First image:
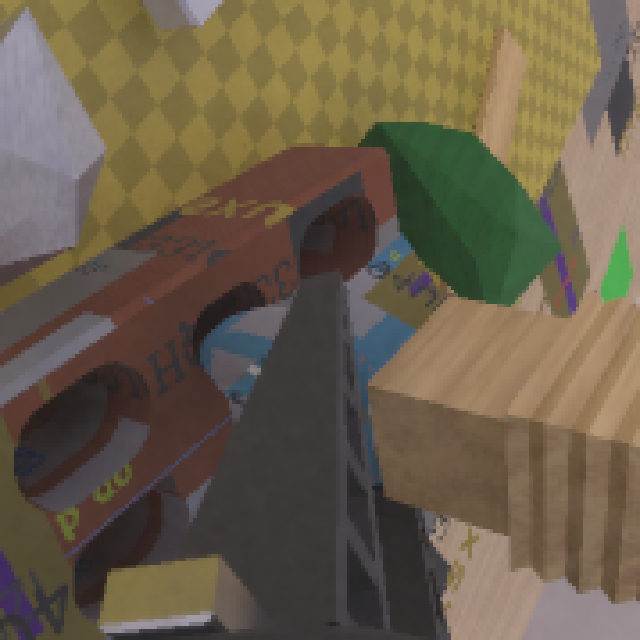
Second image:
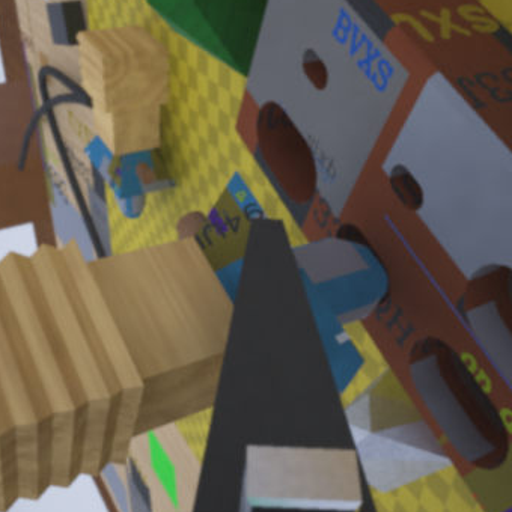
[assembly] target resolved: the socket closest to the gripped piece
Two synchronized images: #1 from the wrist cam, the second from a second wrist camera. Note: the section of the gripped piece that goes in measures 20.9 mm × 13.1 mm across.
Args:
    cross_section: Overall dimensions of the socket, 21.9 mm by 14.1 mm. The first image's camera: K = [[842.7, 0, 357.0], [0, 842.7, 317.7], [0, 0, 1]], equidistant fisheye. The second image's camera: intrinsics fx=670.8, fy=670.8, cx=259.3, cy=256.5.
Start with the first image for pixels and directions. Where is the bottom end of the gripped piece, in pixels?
[224, 343]
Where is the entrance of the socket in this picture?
[231, 327]
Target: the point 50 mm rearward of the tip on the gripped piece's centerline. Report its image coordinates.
[459, 405]
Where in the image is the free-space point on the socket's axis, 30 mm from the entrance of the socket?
[360, 352]
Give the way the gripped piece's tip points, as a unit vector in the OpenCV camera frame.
[-0.83, -0.18, 0.52]
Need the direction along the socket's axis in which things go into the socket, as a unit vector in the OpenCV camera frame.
[-0.83, -0.14, 0.54]
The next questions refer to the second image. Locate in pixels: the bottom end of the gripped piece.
[369, 270]
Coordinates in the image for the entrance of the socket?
[361, 263]
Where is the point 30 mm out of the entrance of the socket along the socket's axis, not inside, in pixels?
[253, 299]
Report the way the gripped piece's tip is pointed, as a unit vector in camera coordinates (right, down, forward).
[0.85, -0.23, 0.48]
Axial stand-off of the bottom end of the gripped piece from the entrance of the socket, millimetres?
0 mm
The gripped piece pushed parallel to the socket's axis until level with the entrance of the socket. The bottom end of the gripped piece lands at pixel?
[370, 269]
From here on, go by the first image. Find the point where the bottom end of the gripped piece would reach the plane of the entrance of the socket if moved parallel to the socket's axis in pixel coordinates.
[222, 343]
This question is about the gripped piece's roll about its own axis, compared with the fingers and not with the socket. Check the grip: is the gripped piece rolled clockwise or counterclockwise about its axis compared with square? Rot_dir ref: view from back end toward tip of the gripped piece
clockwise
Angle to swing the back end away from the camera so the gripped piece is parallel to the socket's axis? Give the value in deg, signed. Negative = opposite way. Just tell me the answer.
-2
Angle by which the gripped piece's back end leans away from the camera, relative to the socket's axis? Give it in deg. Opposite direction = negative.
2
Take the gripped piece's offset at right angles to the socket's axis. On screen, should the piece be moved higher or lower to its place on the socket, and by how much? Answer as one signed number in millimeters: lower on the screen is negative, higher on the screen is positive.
+3 mm
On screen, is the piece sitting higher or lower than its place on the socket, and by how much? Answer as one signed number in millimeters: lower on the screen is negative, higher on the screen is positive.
-3 mm
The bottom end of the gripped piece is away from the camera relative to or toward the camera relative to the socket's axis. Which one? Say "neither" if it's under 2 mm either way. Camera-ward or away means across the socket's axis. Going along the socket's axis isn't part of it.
neither
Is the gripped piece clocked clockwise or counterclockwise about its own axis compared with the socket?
counterclockwise
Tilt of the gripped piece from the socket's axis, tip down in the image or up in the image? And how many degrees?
up, 2°
